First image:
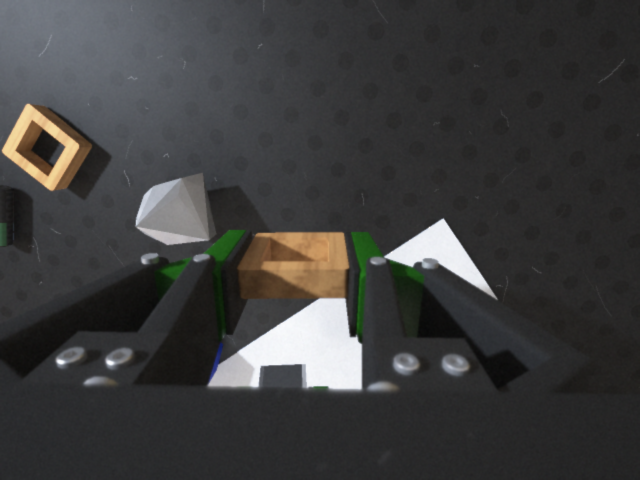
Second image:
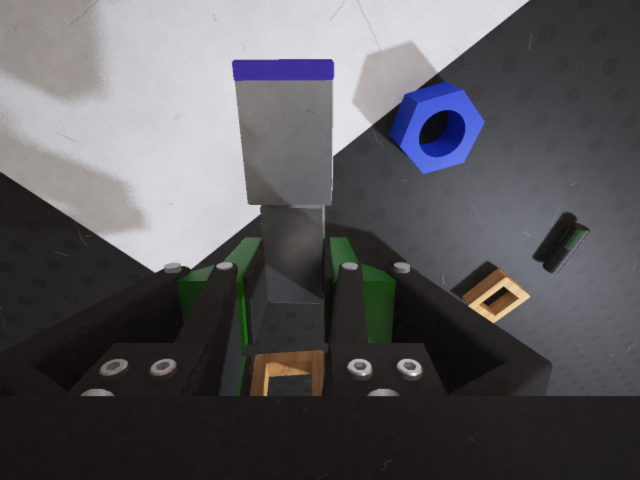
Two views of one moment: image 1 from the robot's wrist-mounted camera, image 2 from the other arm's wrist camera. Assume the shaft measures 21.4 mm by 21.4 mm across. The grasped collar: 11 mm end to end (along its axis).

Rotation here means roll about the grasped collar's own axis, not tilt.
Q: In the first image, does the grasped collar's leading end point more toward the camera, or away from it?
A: away
